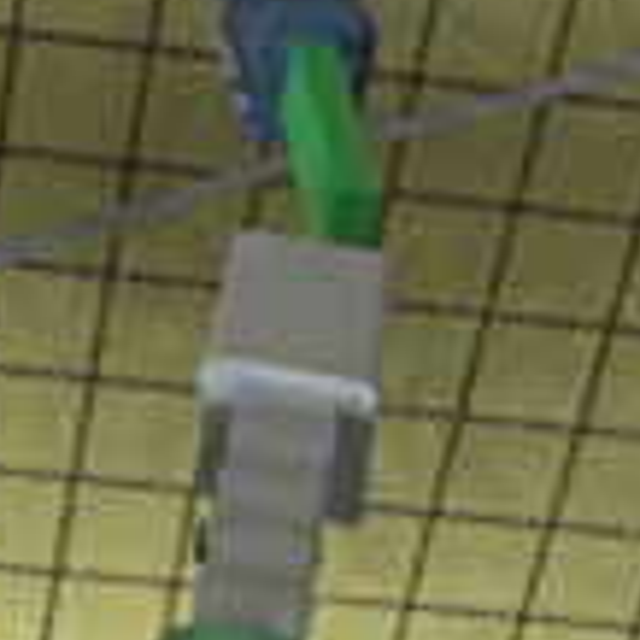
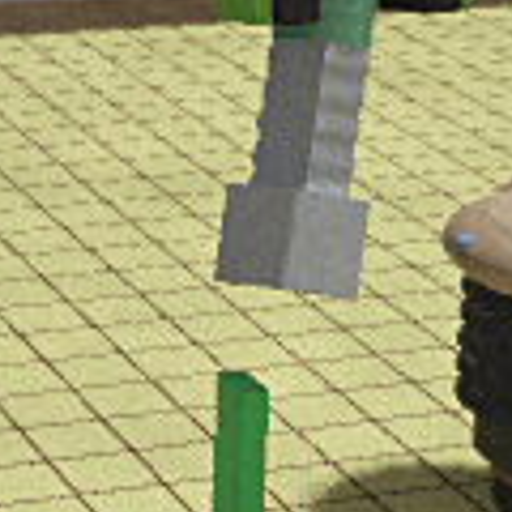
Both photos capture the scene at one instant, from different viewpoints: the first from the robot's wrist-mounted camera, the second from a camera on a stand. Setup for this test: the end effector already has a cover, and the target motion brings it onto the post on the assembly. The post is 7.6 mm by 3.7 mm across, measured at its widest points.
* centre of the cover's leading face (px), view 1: x=309, y=312
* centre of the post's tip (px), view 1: x=350, y=234
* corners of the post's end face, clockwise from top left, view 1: x=336, y=190, x=383, y=194, x=365, y=276, x=319, y=272
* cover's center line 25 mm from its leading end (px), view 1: x=252, y=622
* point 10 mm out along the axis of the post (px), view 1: x=372, y=312
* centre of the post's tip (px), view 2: x=242, y=381
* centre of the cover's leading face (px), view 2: x=284, y=290
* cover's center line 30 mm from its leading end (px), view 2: x=321, y=38
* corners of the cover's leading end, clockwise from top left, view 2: x=210, y=280, x=280, y=290, x=359, y=301, x=287, y=291
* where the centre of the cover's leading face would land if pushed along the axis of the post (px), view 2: x=280, y=377
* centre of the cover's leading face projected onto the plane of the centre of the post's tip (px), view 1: x=290, y=226

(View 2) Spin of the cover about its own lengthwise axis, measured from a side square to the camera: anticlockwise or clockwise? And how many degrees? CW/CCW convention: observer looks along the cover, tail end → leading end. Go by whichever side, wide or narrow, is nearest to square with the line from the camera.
anticlockwise, 34 degrees

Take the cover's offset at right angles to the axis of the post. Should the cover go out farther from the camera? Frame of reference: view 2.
No

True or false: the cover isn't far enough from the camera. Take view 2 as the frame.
False

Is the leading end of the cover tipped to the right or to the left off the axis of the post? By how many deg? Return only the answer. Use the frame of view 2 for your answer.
left, 6 degrees

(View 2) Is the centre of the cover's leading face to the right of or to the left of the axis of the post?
right

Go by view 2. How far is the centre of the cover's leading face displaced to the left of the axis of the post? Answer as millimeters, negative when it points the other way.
-4

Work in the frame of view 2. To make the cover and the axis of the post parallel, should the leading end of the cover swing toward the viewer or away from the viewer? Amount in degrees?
away, 19 degrees

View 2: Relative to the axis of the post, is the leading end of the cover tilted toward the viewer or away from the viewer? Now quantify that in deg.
toward, 19 degrees

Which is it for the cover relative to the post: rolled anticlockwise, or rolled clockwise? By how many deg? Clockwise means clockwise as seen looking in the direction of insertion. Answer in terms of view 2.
anticlockwise, 7 degrees

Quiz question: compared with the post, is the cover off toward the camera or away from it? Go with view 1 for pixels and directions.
Toward it

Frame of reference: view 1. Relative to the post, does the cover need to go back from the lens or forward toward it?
Back from the lens, 2 mm.

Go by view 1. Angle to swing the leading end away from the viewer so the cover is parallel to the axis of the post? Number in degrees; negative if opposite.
9
